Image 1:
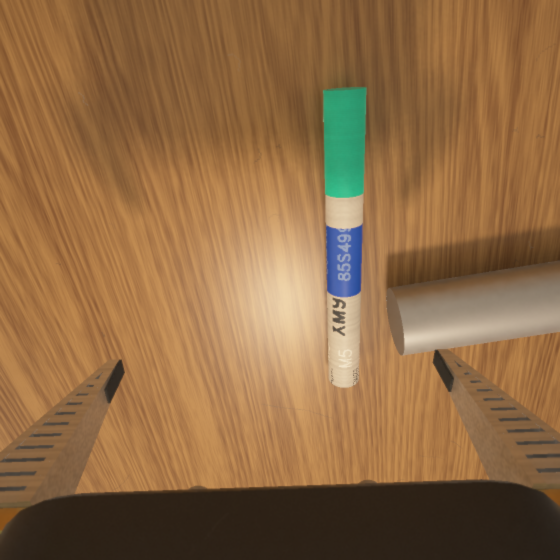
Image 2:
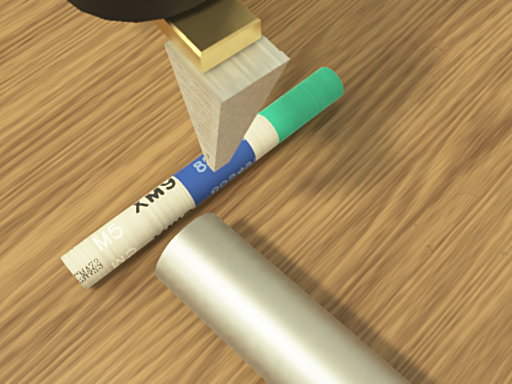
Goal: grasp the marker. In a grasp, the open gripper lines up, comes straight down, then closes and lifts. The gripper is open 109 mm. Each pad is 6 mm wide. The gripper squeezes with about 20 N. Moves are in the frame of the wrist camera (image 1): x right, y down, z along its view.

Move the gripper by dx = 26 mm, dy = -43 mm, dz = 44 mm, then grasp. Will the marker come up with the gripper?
Yes

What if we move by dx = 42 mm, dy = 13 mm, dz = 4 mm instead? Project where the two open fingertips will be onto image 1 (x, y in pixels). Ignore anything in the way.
(245, 399) and (545, 389)

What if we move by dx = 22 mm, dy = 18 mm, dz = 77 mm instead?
(219, 371) and (422, 364)
